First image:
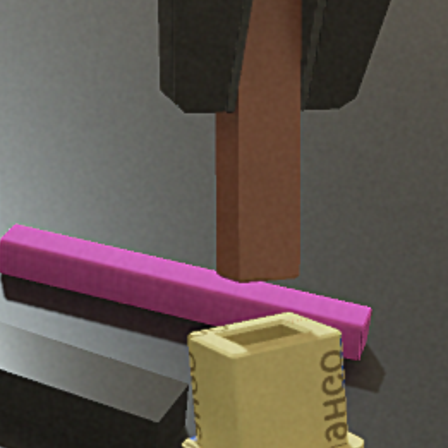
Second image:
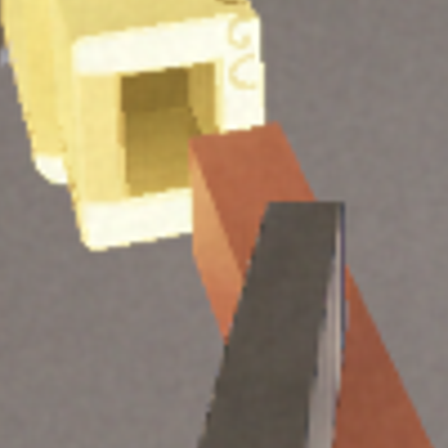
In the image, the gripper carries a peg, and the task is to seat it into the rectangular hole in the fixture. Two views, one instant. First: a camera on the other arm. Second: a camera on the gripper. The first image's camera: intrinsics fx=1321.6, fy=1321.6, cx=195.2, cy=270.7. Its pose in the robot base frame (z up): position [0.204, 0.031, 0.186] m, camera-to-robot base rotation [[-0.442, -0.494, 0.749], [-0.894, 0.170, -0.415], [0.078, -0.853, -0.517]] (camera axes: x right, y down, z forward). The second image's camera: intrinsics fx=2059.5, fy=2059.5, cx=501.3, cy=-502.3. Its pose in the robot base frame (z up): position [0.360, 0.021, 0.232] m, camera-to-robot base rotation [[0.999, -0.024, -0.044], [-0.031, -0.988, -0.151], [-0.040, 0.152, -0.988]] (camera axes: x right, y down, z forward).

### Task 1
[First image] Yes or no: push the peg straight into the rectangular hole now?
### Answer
No. Tilt the peg's tail end 4 deg left and 3 deg closer to the camera, pivoting on its leading end. Shift the peg 3.6 mm closer to the camera. Then slide it straight in.
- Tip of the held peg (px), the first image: x=257, y=277
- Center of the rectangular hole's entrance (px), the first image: x=263, y=332
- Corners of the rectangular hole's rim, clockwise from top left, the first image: x=218, y=333, x=281, y=320, x=308, y=330, x=243, y=344
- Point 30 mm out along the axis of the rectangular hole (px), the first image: x=246, y=106
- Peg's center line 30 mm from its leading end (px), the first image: x=257, y=52
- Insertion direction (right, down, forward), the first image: [0.08, 0.97, 0.22]
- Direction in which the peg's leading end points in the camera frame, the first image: [0.01, 0.99, 0.16]
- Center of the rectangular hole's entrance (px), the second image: x=172, y=132
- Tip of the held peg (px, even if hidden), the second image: x=234, y=183
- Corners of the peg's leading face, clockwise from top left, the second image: x=193, y=139, x=270, y=125, x=273, y=226, x=197, y=241
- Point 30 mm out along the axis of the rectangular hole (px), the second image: x=255, y=341
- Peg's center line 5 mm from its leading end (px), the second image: x=249, y=221
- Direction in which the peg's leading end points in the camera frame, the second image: [-0.34, -0.22, 0.91]
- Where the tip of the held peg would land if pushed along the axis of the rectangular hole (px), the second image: x=216, y=144
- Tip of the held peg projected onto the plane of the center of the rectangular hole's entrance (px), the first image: x=261, y=325
